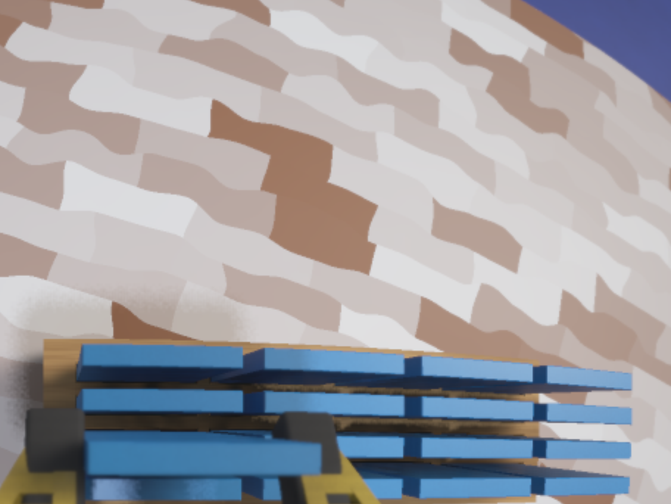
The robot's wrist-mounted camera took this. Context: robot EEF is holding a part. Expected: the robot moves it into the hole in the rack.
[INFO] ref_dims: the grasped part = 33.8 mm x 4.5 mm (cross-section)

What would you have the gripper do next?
It's lined up and straight, so push it straight in.

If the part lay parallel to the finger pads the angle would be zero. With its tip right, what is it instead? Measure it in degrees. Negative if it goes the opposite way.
0.1
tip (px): (141, 439)
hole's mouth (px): (136, 437)
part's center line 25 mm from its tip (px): (152, 442)
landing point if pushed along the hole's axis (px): (136, 438)
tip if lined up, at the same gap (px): (141, 439)
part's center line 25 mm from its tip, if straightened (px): (152, 442)
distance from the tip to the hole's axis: 0 mm
